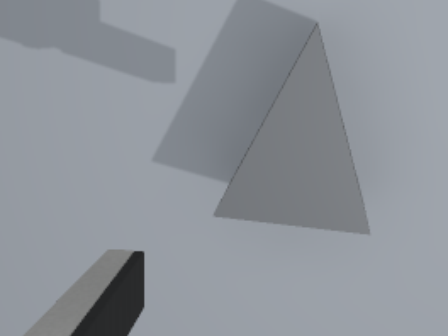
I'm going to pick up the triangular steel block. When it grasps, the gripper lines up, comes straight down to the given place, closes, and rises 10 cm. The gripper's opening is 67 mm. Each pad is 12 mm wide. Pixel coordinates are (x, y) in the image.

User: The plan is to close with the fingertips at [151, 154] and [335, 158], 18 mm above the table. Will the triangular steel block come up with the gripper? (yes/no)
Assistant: no
